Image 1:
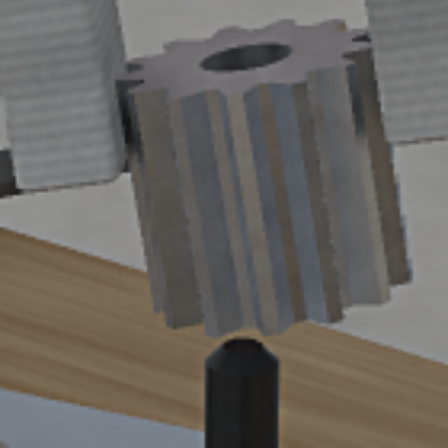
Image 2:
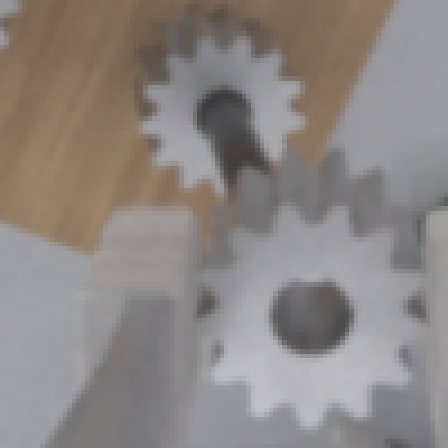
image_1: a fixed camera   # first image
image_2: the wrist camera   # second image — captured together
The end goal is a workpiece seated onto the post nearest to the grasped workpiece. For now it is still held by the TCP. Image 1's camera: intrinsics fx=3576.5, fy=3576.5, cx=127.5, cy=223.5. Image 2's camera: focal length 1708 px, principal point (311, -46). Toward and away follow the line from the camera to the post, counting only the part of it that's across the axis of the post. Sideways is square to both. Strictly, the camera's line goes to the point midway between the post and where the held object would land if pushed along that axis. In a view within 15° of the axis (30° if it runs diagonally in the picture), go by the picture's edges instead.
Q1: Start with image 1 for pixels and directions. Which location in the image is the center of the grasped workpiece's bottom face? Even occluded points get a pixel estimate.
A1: (283, 289)

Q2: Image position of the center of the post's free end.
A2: (242, 345)

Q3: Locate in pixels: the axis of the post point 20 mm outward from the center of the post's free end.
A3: (244, 122)

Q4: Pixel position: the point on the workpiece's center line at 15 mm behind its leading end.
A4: (256, 120)

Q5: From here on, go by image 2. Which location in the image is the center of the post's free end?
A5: (272, 238)

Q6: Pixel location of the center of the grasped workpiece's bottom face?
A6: (311, 246)

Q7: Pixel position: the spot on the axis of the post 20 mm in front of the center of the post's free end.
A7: (302, 312)

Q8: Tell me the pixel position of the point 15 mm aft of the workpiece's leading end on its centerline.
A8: (311, 296)

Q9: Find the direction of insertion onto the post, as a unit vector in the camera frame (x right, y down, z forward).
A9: [-0.17, -0.20, 0.97]

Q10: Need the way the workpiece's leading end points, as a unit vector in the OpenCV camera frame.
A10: [0.00, -0.15, 0.99]

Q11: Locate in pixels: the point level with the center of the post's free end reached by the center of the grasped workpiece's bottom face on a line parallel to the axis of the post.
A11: (303, 229)

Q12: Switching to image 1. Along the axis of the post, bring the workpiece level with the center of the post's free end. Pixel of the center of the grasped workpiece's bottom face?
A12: (283, 343)

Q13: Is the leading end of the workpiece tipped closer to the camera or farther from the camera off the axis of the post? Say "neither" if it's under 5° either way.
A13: neither

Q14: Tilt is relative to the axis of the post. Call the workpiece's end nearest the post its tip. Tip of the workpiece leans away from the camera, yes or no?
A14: No

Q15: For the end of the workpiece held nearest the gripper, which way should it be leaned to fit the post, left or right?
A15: right

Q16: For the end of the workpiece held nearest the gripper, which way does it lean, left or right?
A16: left

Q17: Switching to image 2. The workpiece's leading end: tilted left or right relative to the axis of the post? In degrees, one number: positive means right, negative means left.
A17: 8

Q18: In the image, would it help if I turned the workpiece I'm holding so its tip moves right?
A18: No
